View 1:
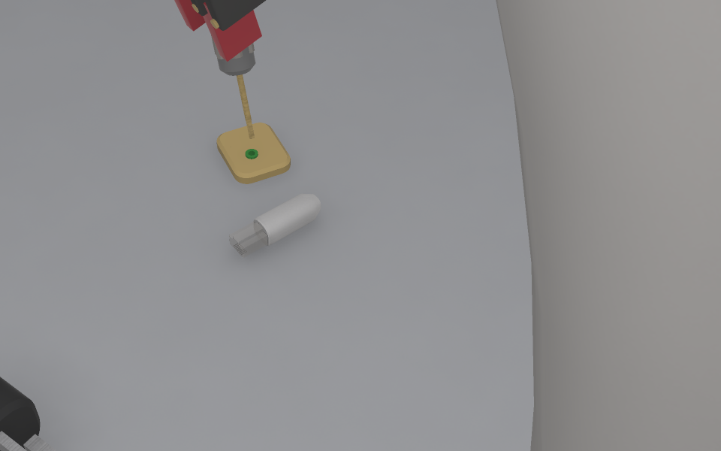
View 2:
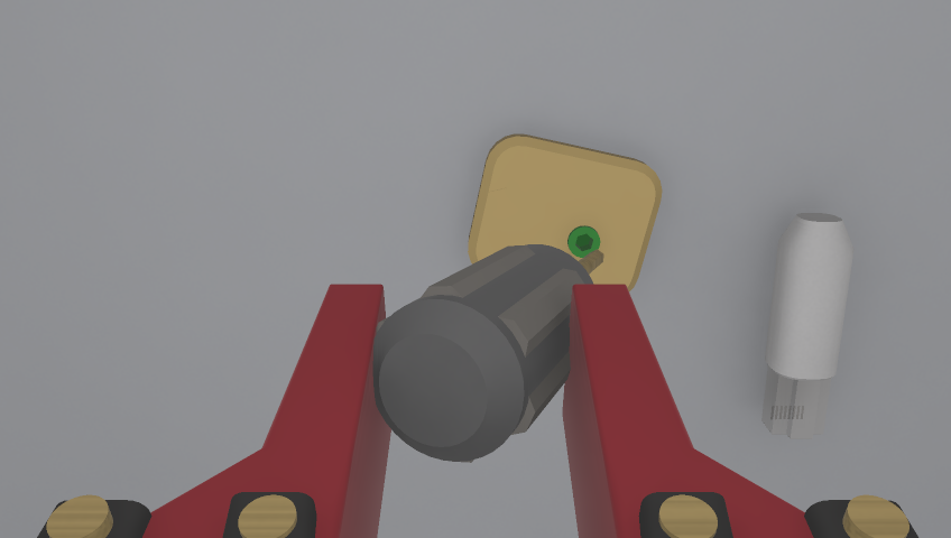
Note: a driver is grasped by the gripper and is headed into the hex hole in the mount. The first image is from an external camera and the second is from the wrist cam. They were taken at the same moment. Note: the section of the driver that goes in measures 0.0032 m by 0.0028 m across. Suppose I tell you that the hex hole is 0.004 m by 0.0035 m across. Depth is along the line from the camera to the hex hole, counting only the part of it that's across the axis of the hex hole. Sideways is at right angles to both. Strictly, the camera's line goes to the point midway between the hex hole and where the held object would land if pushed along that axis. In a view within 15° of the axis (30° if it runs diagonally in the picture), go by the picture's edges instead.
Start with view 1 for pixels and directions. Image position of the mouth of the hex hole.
(251, 153)
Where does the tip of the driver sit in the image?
(252, 137)
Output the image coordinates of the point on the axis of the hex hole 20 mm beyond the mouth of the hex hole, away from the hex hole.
(250, 125)
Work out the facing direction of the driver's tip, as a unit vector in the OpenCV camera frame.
[0.14, 0.87, 0.47]
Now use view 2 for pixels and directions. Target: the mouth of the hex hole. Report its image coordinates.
(584, 242)
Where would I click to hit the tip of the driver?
(596, 257)
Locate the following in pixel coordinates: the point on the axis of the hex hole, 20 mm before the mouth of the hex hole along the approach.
(598, 269)
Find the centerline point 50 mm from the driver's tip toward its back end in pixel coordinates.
(517, 321)
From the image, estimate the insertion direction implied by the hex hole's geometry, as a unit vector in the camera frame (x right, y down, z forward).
[0.00, -0.29, 0.96]
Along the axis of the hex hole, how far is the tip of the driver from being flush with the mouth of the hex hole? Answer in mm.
11.9 mm
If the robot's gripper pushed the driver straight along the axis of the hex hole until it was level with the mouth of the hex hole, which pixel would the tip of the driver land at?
(588, 241)
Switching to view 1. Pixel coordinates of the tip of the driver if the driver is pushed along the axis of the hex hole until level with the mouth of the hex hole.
(252, 154)
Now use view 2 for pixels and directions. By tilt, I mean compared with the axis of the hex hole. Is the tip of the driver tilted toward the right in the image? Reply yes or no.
yes
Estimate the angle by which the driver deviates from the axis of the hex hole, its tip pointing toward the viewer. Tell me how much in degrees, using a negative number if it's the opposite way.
-15
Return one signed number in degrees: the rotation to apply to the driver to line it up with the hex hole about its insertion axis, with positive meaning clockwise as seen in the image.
12
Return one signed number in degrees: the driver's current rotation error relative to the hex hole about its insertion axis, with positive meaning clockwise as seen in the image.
-12
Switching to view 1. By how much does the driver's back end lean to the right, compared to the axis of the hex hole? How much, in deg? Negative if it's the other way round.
-8
